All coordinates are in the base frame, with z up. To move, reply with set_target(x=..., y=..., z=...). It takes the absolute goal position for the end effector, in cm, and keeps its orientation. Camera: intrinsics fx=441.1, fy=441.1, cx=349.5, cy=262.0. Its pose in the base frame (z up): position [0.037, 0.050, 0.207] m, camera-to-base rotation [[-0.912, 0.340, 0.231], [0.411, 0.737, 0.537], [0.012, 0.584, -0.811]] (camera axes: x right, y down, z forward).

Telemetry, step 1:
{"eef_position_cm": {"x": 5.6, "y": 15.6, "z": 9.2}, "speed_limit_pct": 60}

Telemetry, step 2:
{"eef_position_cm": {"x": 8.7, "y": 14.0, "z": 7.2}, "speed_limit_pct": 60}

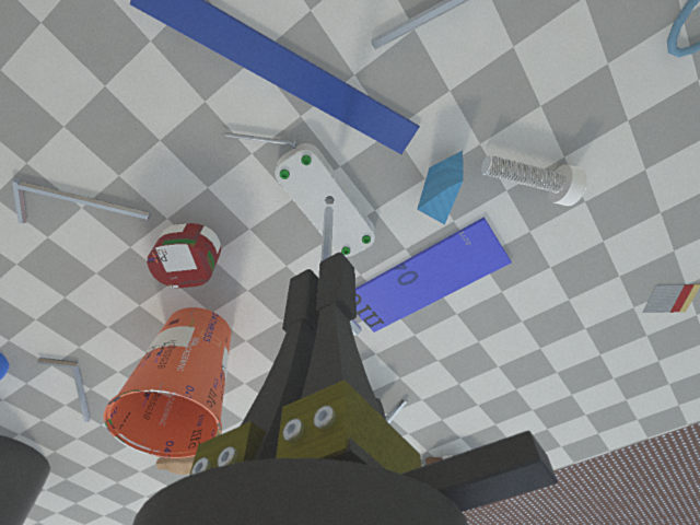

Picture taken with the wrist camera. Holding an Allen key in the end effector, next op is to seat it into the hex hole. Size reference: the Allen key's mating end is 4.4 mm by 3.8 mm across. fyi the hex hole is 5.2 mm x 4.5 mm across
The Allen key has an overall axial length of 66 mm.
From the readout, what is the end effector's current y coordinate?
14.0 cm

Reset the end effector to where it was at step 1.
set_target(x=5.6, y=15.6, z=9.2)

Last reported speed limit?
60%

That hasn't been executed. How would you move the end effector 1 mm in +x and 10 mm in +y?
set_target(x=8.8, y=15.0, z=7.2)
